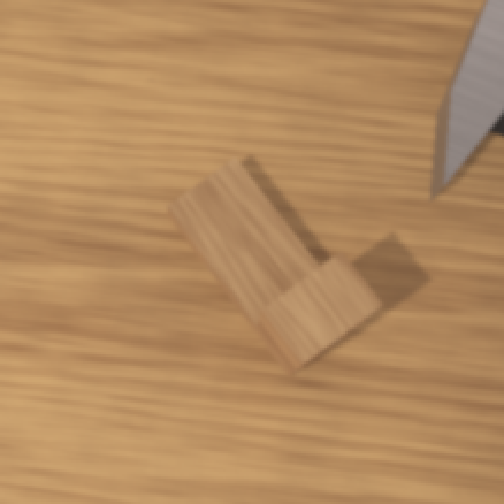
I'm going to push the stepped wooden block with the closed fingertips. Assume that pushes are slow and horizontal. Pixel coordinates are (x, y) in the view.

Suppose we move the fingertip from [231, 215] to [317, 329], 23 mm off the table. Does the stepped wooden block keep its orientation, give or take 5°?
Yes.

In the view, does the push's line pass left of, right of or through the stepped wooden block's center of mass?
Through it
